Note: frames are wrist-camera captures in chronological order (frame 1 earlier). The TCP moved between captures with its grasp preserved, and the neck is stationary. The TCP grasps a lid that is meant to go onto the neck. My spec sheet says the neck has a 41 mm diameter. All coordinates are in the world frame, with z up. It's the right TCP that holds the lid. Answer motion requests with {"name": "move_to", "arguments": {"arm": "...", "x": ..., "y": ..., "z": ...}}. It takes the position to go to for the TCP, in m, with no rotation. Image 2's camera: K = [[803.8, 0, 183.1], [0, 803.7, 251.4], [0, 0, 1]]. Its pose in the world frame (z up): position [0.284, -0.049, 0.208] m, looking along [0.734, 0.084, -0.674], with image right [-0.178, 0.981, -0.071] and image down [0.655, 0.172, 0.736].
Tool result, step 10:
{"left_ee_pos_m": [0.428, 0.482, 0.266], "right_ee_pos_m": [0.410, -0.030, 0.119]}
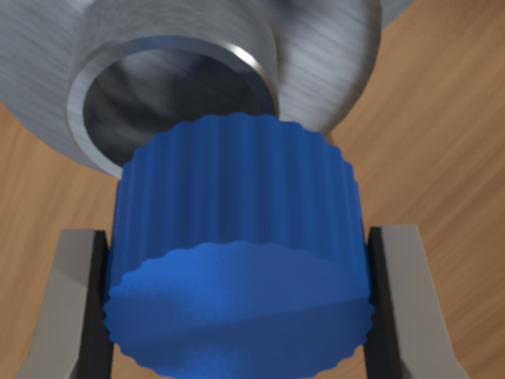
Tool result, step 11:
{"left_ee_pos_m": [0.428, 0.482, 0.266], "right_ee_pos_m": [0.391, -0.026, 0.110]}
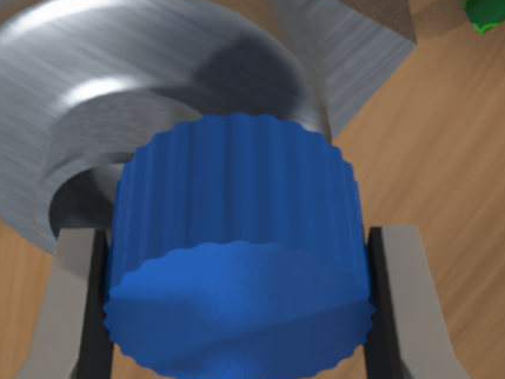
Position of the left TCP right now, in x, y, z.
[0.428, 0.482, 0.266]
